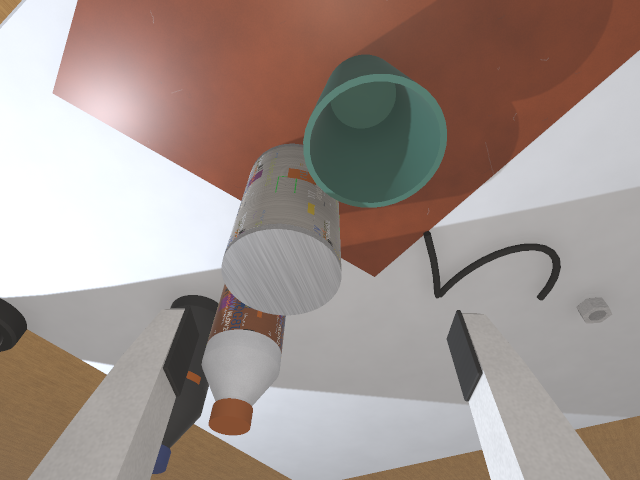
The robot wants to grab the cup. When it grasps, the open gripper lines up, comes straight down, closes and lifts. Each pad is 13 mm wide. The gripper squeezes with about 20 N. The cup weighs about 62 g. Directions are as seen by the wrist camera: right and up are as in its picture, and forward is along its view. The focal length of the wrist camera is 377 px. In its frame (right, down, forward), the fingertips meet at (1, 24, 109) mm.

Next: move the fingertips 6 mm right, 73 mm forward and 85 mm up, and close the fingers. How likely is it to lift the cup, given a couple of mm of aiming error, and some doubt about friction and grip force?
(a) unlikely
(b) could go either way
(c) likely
a

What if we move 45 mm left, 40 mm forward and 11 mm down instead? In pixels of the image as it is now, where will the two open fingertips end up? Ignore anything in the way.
(114, 326) and (301, 329)

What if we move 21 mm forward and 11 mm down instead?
(215, 340) and (429, 343)

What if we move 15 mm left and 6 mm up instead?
(144, 298) and (399, 302)

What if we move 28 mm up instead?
(195, 225) and (451, 228)
